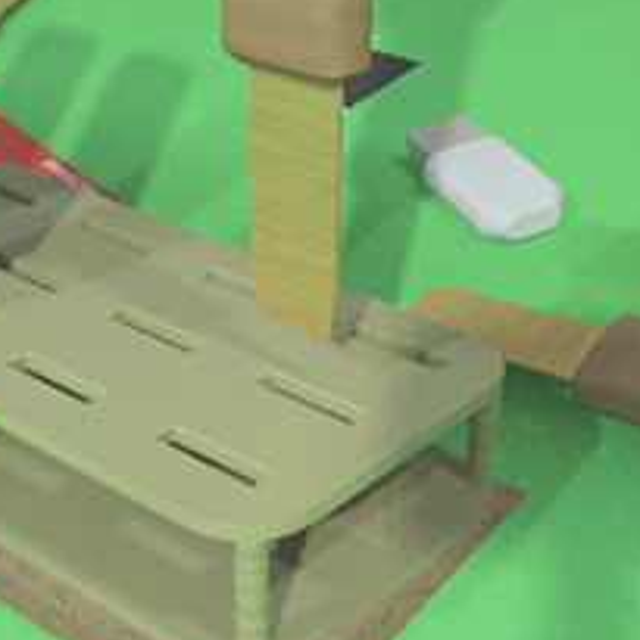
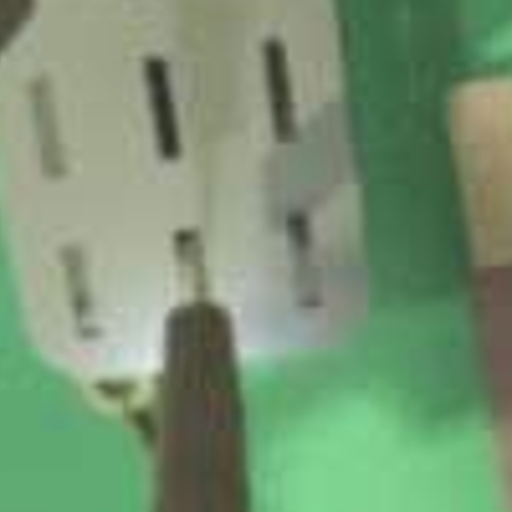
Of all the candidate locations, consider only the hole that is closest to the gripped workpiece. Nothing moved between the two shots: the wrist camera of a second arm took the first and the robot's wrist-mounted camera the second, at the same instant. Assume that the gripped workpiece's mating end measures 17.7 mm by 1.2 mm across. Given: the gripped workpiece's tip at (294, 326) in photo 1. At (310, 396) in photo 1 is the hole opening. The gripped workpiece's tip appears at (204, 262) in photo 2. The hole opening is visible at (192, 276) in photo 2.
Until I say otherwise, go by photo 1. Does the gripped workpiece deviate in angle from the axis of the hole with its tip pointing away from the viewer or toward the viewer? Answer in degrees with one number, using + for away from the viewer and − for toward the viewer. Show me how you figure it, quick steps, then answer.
If it were straight, the gripped workpiece would be seen about 63° from end-on
It's seen about 63° from end-on
Its rear end leans 63 - 63 = 0°
=> 0

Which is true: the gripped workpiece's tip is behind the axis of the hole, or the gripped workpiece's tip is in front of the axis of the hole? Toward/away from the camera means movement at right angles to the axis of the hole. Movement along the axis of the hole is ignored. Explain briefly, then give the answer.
Photo 1: tip at (294, 326), hole at (310, 396)
Photo 2: tip at (204, 262), hole at (192, 276)
Let g be the gap along the axis, d the offset away from photo 1's camera, and s the offset to the right in photo 1
s ≈ -2.6 mm
In photo 1 it looks 11.4 mm out along the axis: 0.86 g + 0.51 d = 11.4
In photo 2 it looks -2.9 mm out along the axis: 0.4 g - 0.71 d + 0.58 s = -2.9
Solving: g = 9.1 mm, d = 7.1 mm
=> behind
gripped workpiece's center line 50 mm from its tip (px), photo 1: (295, 18)
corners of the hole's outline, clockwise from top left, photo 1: (253, 380), (271, 370), (368, 412), (351, 423)
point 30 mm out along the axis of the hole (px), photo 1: (311, 225)
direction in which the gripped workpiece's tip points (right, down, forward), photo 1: [-0.03, 0.85, 0.53]
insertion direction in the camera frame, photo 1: [-0.03, 0.85, 0.53]
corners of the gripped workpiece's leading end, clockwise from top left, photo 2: (197, 225), (201, 225), (211, 297), (208, 298)
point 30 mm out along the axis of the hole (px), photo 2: (190, 342)
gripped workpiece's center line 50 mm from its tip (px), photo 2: (205, 385)
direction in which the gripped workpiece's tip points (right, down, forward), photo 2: [0.00, -0.25, 0.97]
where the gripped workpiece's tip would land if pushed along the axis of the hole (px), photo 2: (204, 245)
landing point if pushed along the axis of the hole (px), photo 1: (294, 375)
